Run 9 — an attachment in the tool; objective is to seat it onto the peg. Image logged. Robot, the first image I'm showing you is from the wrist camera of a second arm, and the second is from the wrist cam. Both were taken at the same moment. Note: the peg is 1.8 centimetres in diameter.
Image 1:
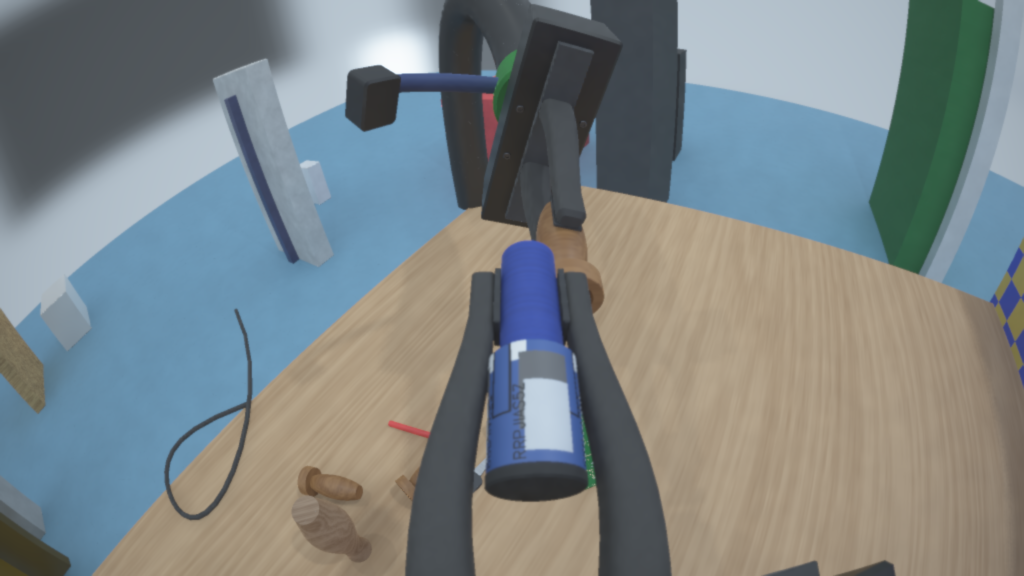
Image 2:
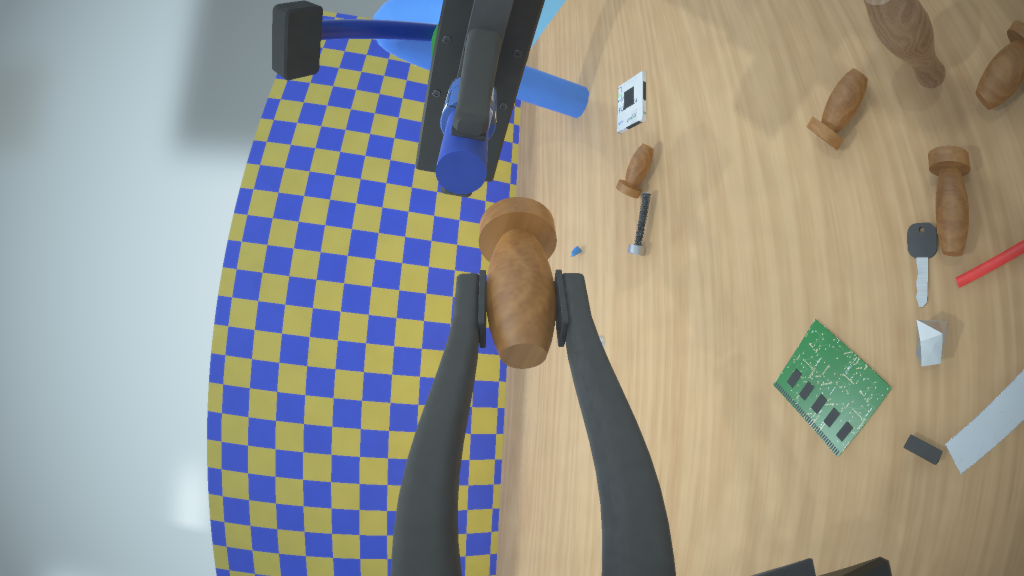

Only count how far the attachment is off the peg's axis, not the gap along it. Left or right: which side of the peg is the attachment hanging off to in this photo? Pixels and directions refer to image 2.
right
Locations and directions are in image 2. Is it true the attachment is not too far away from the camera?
No
